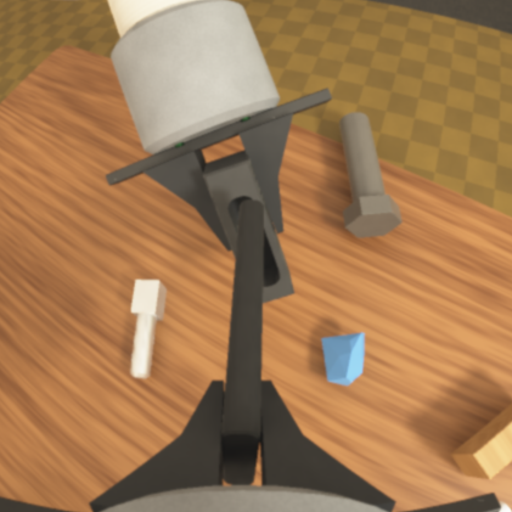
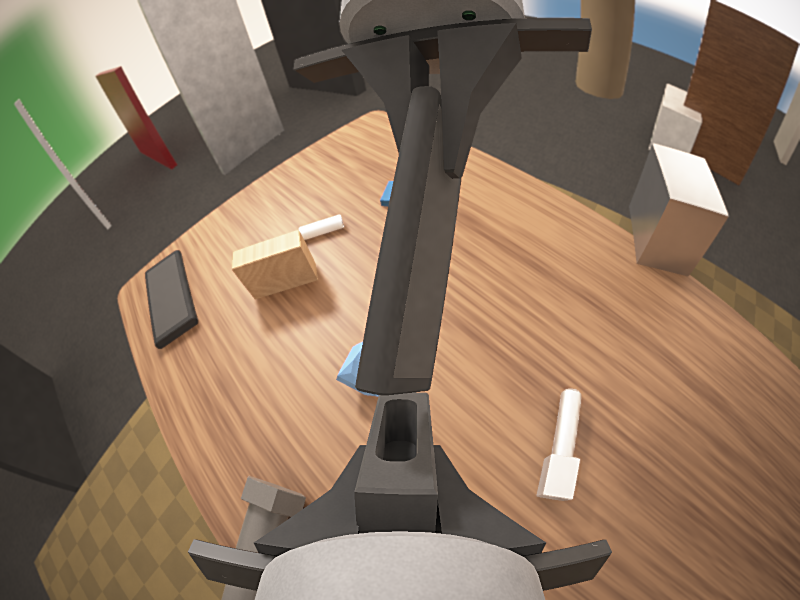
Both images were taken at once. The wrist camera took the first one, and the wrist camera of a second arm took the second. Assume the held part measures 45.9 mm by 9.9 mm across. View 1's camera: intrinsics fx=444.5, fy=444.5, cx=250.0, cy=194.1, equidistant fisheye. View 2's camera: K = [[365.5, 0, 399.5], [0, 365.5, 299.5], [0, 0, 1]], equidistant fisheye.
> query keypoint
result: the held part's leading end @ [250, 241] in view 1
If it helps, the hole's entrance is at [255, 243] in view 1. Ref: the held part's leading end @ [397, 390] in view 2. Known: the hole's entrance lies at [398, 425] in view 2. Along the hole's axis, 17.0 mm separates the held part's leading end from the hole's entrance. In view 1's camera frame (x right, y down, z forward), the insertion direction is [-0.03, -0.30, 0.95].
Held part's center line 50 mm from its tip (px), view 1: [245, 334]
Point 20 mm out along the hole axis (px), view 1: [256, 262]
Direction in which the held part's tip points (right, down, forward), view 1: [0.03, -0.57, 0.82]
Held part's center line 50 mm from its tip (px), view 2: [422, 240]
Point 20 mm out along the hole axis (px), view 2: [399, 372]
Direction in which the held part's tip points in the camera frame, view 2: [-0.17, 0.97, -0.15]
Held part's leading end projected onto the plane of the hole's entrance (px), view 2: [397, 436]
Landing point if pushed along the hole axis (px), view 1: [249, 227]

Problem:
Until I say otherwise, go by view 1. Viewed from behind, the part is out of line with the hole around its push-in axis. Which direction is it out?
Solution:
Clockwise

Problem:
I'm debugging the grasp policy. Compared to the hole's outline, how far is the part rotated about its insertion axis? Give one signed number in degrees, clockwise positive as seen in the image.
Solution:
21°

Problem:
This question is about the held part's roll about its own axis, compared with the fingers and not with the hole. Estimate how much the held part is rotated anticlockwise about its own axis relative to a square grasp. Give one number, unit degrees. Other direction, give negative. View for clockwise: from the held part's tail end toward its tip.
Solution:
-1

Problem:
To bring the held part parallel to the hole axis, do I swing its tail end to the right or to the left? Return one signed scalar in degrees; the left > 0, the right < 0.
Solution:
-4

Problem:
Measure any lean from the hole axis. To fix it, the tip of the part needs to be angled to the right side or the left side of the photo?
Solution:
It needs to be angled to the left side.

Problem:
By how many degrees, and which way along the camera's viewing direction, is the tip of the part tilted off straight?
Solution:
18° toward the camera

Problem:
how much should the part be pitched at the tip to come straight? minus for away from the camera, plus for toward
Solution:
-18°

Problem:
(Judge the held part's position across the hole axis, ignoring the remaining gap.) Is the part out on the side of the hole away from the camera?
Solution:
No

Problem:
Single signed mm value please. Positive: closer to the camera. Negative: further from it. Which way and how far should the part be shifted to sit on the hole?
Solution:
-8.5
